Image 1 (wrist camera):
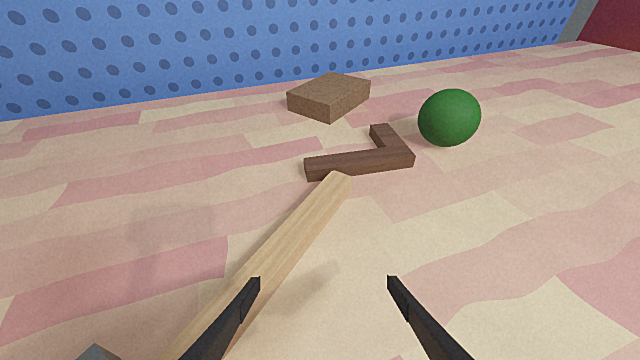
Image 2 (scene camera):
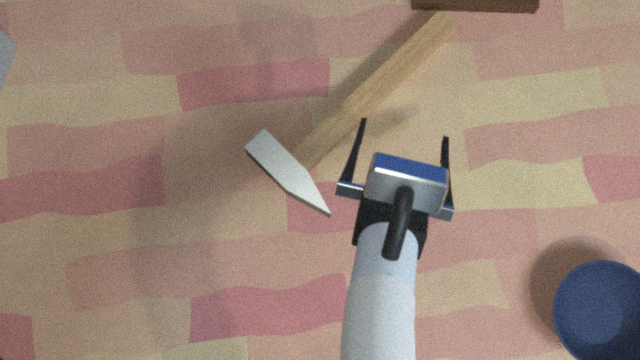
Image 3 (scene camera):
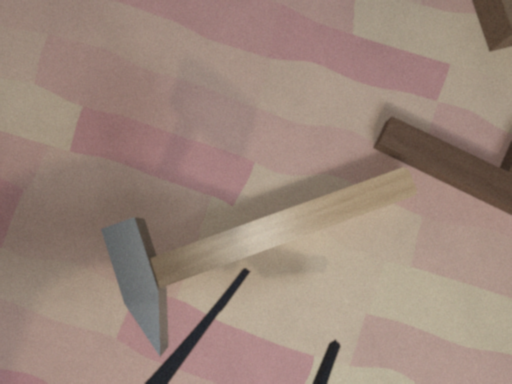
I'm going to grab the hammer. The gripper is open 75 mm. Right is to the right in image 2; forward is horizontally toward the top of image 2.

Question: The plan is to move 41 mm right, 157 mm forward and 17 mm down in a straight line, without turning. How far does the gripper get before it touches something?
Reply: All the way
